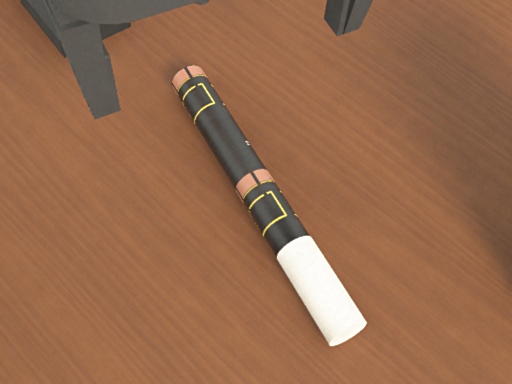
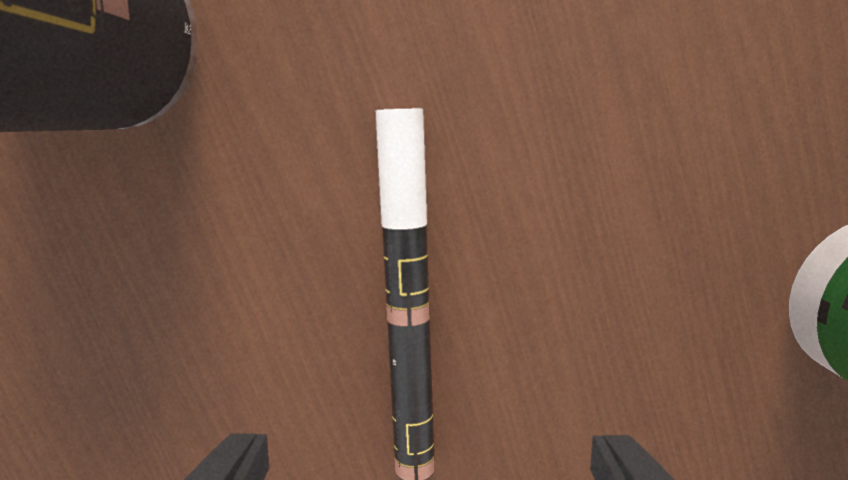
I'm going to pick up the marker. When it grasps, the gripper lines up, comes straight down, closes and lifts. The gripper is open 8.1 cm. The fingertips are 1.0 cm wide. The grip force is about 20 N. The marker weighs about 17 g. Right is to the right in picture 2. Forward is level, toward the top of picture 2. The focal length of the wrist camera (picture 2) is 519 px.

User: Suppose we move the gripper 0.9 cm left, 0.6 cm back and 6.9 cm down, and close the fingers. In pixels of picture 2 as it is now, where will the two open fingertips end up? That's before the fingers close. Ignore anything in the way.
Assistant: (300, 352) and (511, 353)

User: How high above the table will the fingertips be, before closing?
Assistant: 0.7 cm

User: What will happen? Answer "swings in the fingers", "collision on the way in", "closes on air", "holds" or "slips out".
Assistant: holds
